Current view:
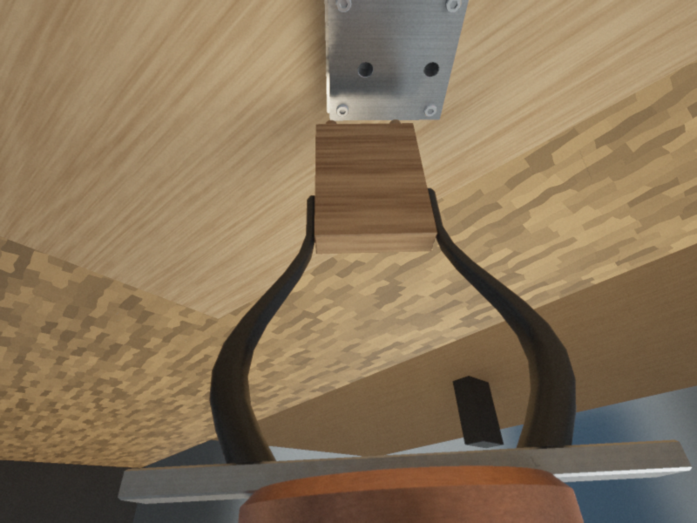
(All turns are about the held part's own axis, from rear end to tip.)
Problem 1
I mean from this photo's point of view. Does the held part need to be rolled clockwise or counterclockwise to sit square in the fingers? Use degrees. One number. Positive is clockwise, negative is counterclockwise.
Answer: -4

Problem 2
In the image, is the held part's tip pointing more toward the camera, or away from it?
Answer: away

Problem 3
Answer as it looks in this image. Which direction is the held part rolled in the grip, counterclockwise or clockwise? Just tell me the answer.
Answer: clockwise

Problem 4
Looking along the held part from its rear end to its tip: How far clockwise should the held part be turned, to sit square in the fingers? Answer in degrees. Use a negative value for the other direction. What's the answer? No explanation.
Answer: -4
